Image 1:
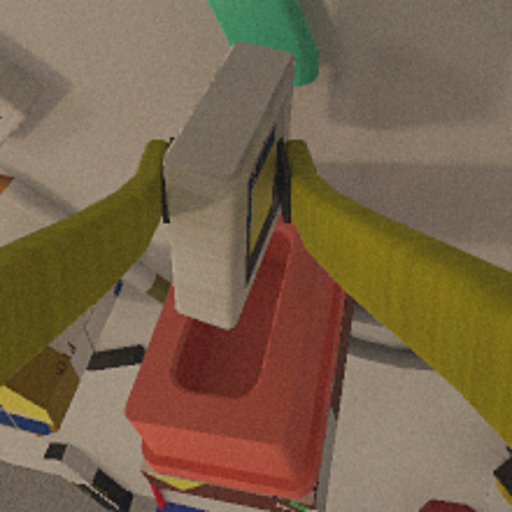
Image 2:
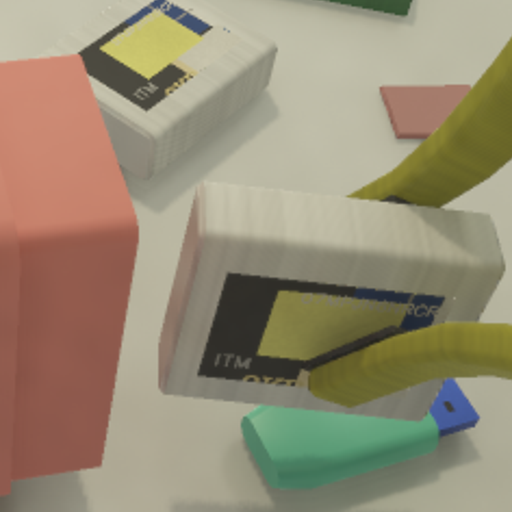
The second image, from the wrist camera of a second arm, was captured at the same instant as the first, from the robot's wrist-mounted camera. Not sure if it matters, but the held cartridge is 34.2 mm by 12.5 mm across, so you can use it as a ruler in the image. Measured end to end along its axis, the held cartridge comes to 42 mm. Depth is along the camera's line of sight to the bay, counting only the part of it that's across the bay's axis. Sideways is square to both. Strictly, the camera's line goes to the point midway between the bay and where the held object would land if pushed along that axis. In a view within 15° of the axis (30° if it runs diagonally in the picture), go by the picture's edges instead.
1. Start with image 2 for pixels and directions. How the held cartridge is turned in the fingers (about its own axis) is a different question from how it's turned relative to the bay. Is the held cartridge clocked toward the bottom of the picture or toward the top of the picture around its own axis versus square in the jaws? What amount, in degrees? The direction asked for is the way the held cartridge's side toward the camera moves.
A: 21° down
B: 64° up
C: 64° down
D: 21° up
D

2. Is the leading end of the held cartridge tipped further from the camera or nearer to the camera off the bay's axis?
Further

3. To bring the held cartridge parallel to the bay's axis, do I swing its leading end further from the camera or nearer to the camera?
Nearer

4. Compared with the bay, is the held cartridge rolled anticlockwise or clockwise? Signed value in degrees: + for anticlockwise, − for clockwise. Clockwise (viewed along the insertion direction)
-5

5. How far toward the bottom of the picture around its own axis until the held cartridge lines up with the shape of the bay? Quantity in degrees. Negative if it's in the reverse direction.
5

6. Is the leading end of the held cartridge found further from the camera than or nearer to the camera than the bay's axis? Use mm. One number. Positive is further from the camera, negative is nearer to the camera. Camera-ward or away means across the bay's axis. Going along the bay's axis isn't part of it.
1

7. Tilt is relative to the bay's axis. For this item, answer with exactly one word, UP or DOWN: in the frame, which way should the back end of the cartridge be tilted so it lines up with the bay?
UP

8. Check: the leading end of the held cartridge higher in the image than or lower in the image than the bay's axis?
Lower

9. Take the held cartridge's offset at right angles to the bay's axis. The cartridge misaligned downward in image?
Yes
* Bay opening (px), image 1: [235, 301]
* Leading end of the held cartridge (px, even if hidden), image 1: [233, 252]
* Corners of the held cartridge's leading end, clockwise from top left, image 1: [235, 190], [281, 203], [230, 329], [178, 310]
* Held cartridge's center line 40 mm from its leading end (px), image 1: [235, 111]
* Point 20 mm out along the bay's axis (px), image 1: [208, 244]
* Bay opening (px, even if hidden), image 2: [89, 277]
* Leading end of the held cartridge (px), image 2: [177, 293]
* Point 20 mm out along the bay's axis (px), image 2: [220, 260]
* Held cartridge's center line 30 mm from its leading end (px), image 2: [374, 314]
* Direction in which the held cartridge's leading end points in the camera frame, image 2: [-0.99, -0.11, -0.03]
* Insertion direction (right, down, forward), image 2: [-0.98, 0.15, -0.15]
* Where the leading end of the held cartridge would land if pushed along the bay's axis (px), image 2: [91, 304]
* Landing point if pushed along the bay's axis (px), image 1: [249, 289]
